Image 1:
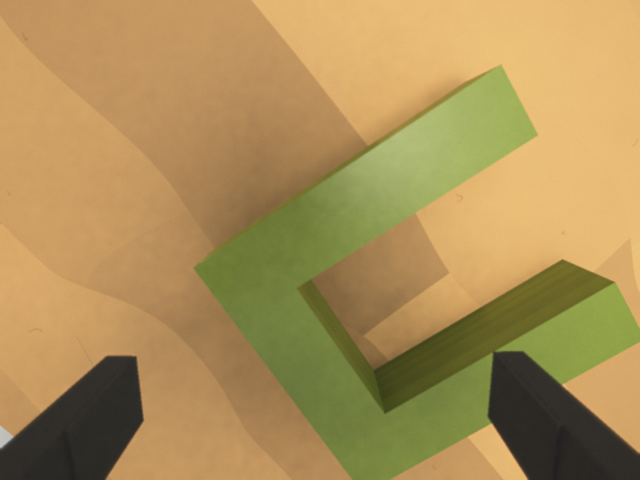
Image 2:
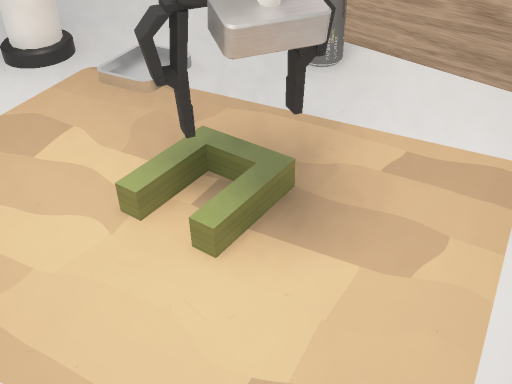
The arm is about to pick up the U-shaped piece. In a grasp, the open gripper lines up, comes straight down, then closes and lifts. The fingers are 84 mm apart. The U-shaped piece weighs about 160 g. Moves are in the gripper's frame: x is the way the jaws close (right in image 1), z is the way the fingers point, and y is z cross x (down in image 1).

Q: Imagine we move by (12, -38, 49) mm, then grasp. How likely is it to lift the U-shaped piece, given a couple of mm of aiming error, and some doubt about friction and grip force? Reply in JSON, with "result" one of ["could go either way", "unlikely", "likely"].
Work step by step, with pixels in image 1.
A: Open fingertips: (227, 204) and (475, 202)
Their height above the table: 15 mm
Way in: clear.
The fingers overlap it by 14 mm from their tips.
Width at the pads: 48 mm
Once gripped, the pads press on it head-on.
Weight: about 160 g
Center of mass: (393, 302), 39 mm horizontally from the middle of where it's gripped
The pads can hold that.
Answer: {"result": "likely"}

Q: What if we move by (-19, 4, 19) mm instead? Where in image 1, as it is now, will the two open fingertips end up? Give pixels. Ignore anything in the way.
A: (105, 365) and (397, 362)

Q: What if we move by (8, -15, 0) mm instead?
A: (170, 331) and (531, 327)

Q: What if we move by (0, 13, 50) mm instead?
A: (202, 342) and (431, 339)

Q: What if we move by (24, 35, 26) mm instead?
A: (262, 441) and (523, 437)
